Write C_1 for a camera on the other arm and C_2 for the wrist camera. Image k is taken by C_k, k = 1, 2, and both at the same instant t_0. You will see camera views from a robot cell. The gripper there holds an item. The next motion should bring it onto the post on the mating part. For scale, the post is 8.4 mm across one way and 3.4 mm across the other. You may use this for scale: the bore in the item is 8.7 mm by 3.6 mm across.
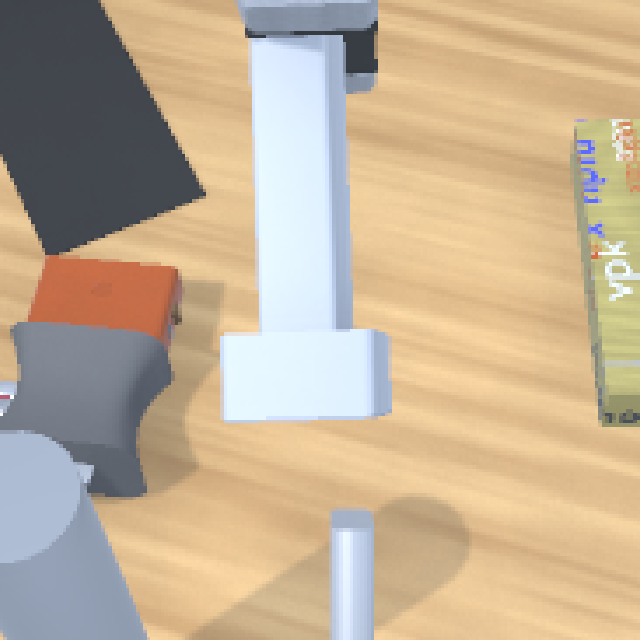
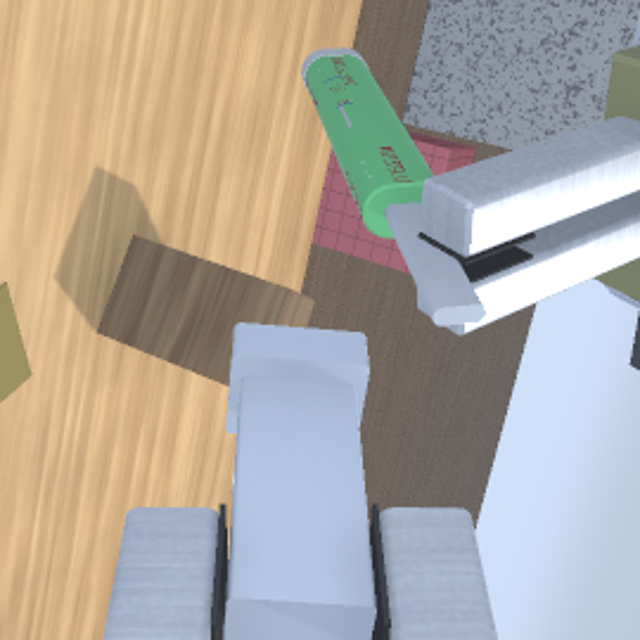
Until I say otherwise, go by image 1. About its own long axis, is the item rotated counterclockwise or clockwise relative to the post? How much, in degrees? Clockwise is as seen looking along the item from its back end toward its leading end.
Clockwise, 7°

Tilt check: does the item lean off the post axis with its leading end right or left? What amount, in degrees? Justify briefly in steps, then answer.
Leading end at x=312, y=418
30 mm back along its center line: x=301, y=111
If it were straight, that would be at x=311, y=106
The difference has a component of 11.2 px left
At about 10.36 px/mm, that's 11.2 / 10.36 = 1.1 mm
Its back end leans asin(1.1 / 30) = 2° that way, so its leading end points right
=> Right, 2°

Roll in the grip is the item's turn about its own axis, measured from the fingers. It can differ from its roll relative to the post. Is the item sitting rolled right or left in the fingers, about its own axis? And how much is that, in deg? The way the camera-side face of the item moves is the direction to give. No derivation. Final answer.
Left, 5°

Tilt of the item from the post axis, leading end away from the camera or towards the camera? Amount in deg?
Towards, 7°

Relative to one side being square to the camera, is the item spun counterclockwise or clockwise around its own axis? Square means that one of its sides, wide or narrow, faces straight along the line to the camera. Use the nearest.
Clockwise

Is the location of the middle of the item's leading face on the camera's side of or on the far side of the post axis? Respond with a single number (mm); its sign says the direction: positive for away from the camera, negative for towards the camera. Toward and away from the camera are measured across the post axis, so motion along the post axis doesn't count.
25.9

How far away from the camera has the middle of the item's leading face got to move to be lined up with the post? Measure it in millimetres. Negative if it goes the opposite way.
-25.9
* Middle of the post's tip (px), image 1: x=351, y=518
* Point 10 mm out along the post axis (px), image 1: x=351, y=393
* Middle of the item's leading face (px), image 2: x=295, y=365
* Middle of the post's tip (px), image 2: x=459, y=315
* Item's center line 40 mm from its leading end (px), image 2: x=298, y=581
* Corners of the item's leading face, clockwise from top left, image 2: x=234, y=320, x=366, y=331, x=353, y=406, x=228, y=397
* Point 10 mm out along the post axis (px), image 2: x=478, y=352
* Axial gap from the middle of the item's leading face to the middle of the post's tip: 4.3 mm
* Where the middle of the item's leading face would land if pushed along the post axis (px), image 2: x=292, y=348
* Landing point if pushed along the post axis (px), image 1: x=312, y=462
